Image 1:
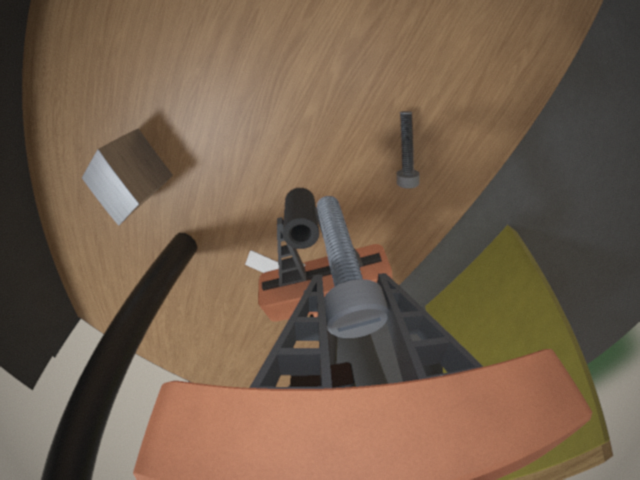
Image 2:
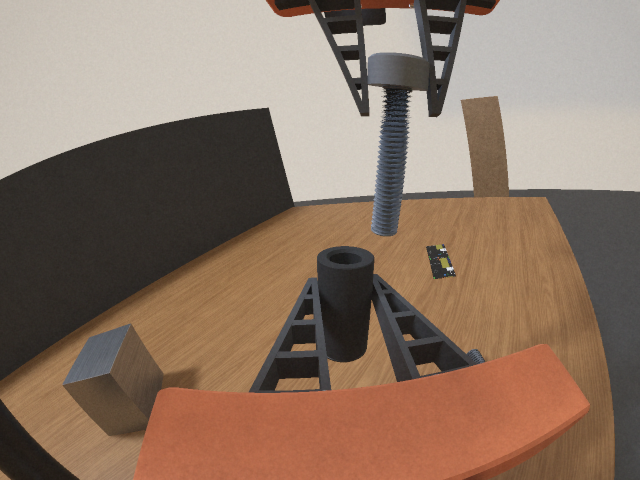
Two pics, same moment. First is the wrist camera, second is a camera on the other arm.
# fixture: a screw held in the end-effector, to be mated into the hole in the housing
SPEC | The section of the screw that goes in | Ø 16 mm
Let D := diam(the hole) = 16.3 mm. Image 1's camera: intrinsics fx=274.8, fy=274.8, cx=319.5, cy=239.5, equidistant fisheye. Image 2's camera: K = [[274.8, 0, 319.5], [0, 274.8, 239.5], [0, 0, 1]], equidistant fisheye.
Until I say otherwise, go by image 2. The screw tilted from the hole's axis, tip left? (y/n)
yes
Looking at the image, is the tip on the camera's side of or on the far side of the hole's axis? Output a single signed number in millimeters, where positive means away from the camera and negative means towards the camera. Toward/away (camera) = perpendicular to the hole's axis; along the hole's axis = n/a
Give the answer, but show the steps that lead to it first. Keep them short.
Image 2: tip at (383, 230), hole at (345, 256)
Image 1: tip at (327, 204), hole at (301, 234)
Let g be the gap along the axis, d the offset away from image 2's camera, and s the offset to the right in image 2
s ≈ 19.8 mm
In image 2 it looks 15.0 mm out along the axis: 0.92 g + 0.39 d - 0.03 s = 15.0
In image 1 it looks -20.5 mm out along the axis: 0.55 g - 0.84 d - 0.01 s = -20.5
Solving: g = 5.2 mm, d = 27.6 mm
So: 27.6
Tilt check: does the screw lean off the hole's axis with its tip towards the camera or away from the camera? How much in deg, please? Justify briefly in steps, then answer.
If it were straight, the screw would be seen about 73° from end-on
It's seen about 64° from end-on
Its tail end leans 73 - 64 = 9° towards the camera, so its tip points away from the camera
So: away, 9°
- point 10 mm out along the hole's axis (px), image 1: (301, 241)
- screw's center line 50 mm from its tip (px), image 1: (341, 255)
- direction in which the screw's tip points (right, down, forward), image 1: [-0.14, -0.68, 0.72]
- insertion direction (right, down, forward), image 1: [-0.08, -0.56, 0.82]
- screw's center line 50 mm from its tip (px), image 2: (393, 144)
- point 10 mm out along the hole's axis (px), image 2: (346, 236)
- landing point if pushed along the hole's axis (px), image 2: (383, 239)
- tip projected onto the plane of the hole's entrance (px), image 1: (326, 201)
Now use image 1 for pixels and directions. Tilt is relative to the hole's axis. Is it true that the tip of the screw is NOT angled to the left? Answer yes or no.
no
